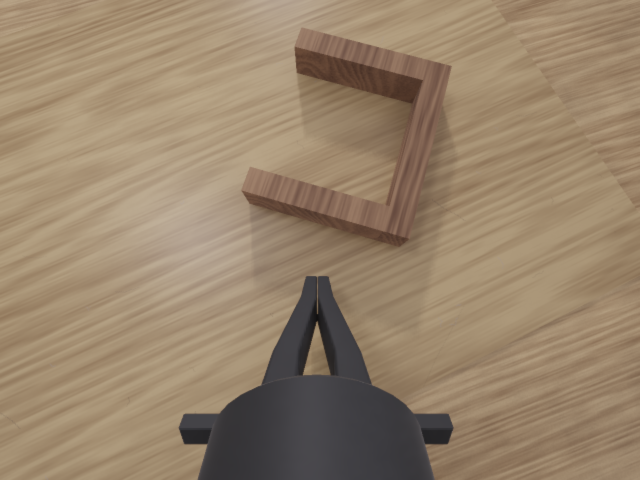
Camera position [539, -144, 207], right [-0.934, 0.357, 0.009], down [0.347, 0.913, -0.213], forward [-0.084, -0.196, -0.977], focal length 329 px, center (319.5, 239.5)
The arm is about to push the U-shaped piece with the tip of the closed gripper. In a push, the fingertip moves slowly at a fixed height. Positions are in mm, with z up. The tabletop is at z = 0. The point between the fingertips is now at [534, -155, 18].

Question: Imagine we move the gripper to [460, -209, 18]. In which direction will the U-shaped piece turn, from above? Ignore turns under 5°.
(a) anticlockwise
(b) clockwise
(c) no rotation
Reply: a
